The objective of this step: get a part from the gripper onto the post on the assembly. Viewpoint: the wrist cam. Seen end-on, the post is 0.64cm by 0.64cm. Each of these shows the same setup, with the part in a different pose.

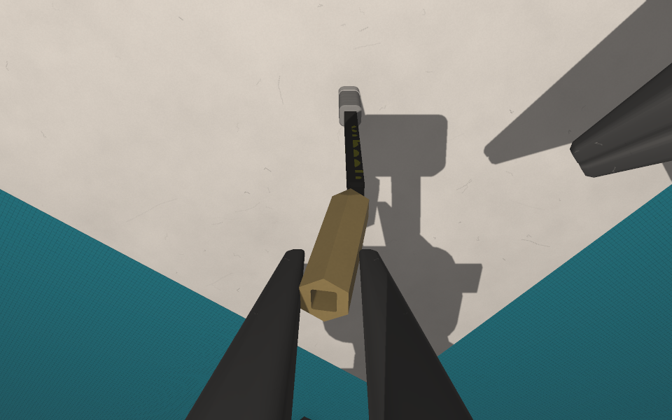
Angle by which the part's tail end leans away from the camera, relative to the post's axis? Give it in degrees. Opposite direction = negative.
-1
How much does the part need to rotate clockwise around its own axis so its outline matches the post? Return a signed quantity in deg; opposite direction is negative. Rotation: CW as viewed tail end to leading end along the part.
0
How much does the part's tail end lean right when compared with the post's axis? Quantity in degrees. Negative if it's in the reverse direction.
-10
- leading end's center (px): (350, 206)
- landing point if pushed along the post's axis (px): (349, 190)

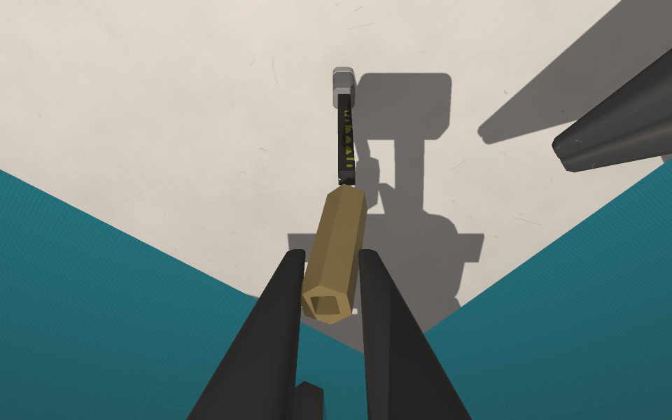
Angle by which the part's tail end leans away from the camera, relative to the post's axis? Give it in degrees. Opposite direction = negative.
-1
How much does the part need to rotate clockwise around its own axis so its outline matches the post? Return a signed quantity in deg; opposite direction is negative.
11
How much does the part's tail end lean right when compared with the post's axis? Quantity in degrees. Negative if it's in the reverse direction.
-8
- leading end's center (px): (347, 201)
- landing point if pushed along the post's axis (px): (346, 175)

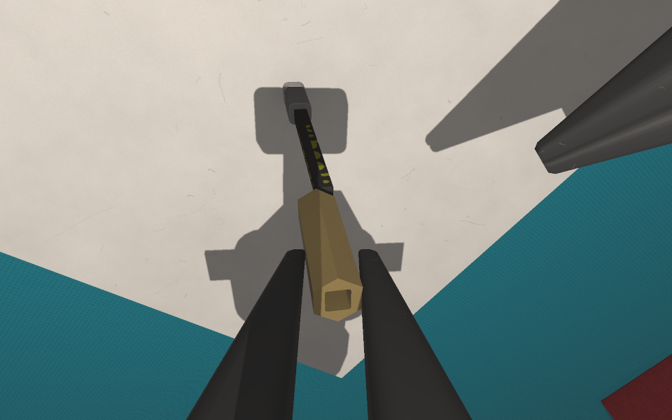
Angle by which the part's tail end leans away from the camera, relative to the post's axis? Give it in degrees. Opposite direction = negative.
-4
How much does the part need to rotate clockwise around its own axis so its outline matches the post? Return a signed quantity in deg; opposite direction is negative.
2
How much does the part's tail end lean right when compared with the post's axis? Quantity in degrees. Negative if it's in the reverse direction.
-1
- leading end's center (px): (316, 206)
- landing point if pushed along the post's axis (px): (312, 193)

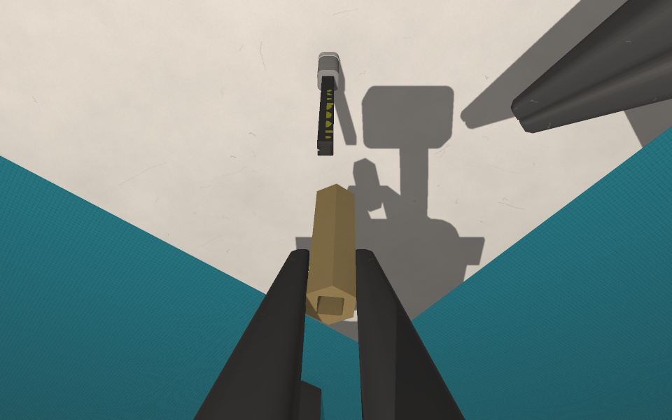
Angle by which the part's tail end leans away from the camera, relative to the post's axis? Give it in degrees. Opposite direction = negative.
0
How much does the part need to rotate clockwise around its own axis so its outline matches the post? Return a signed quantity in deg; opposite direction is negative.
-5
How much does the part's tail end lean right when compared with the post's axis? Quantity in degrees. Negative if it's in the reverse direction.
-1
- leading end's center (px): (334, 201)
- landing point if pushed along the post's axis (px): (334, 158)

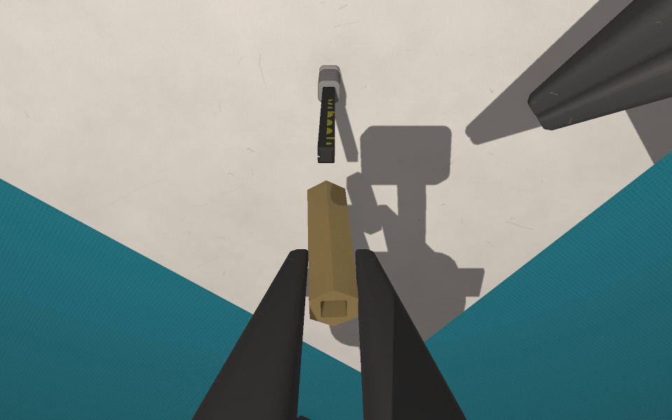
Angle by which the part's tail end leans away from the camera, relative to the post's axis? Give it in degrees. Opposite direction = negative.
7
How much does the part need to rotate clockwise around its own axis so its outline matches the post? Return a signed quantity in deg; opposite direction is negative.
0
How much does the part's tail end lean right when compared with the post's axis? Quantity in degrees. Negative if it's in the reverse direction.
4
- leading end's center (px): (326, 197)
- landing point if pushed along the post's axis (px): (327, 172)

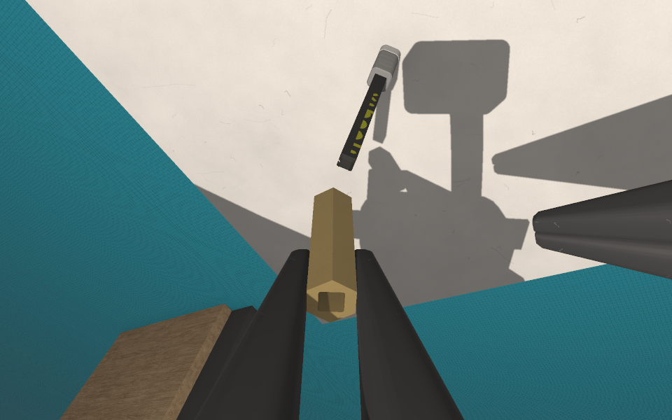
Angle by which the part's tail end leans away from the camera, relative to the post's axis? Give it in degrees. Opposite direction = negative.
-12
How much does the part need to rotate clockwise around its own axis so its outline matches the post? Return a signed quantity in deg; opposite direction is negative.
16
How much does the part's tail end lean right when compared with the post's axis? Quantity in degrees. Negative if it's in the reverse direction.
10
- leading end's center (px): (332, 205)
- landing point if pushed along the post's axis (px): (348, 165)

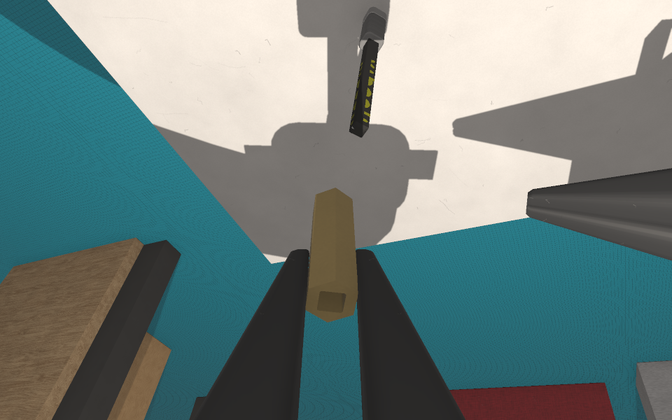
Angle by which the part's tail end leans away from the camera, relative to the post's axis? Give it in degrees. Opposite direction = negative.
-16
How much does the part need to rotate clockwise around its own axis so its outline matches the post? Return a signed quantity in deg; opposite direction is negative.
20
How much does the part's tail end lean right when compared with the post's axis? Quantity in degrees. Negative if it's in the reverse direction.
5
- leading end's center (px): (332, 205)
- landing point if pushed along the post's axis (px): (347, 122)

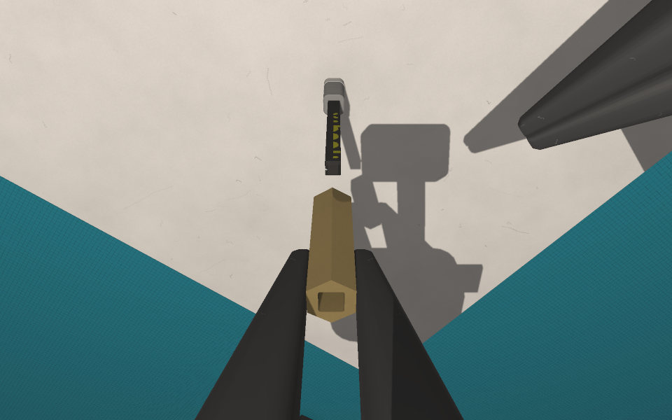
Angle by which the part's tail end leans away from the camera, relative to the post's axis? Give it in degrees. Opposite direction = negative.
0
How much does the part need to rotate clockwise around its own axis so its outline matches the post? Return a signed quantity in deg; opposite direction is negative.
0
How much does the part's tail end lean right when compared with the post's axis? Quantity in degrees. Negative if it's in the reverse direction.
0
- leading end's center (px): (332, 205)
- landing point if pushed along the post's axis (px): (332, 169)
